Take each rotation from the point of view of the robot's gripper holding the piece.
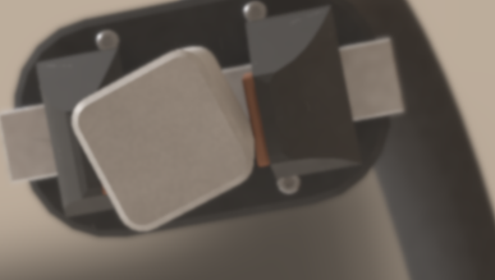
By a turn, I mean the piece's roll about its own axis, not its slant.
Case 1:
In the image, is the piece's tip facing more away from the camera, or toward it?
Toward

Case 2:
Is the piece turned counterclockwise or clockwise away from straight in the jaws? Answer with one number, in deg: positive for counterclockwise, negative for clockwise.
-18
